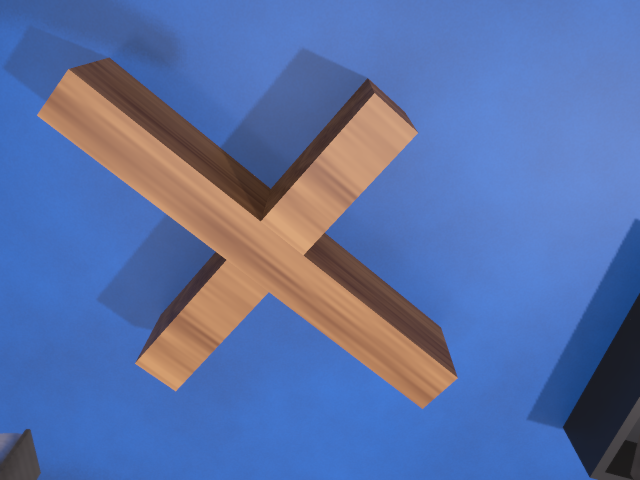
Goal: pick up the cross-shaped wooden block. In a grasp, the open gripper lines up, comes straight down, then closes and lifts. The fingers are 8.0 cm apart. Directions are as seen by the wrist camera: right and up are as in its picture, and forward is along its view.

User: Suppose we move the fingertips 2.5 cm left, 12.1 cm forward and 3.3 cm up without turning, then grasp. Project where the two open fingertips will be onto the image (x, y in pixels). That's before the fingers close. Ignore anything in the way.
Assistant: (130, 226) and (369, 224)

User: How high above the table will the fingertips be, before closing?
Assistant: 1.2 cm

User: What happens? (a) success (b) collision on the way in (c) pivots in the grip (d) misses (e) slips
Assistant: a
